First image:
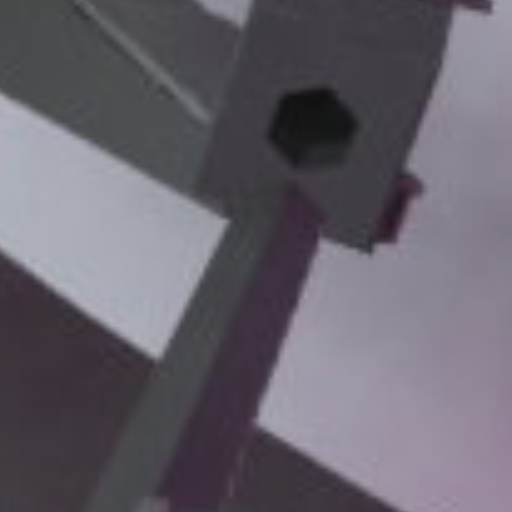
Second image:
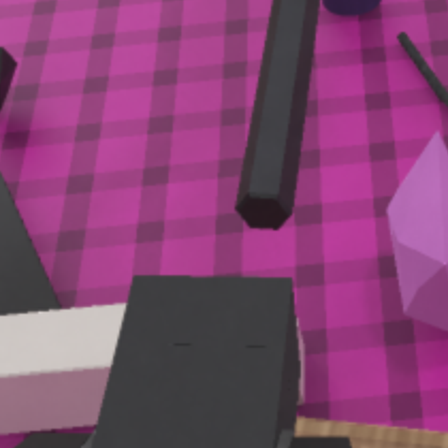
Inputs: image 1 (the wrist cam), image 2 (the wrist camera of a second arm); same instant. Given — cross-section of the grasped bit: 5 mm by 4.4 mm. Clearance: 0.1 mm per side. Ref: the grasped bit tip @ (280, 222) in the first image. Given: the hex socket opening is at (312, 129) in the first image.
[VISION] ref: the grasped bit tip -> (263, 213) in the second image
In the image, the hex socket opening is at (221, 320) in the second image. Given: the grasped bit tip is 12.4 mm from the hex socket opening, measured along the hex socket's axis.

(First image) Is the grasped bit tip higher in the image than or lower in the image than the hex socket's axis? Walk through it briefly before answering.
Tip at (280, 222), hex socket at (312, 129)
Gap along the axis ≈ 12.4 mm
Pushed straight in, it lands at (303, 163)
Its miss has a component of 33.8 px down in the image
Scale that way ≈ 17.31 px/mm
Offset = 33.8 / 17.31 = 2.0 mm
=> Lower
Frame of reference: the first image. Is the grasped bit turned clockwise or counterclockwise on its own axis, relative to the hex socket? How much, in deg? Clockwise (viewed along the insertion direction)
Counterclockwise, 4 degrees
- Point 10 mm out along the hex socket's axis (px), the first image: (294, 173)
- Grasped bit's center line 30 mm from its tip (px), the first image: (193, 427)
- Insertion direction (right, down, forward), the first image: [-0.04, -0.24, 0.97]
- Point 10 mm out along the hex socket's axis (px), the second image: (236, 231)
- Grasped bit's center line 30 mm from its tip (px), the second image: (294, 15)
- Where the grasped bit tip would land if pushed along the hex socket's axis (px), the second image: (247, 322)
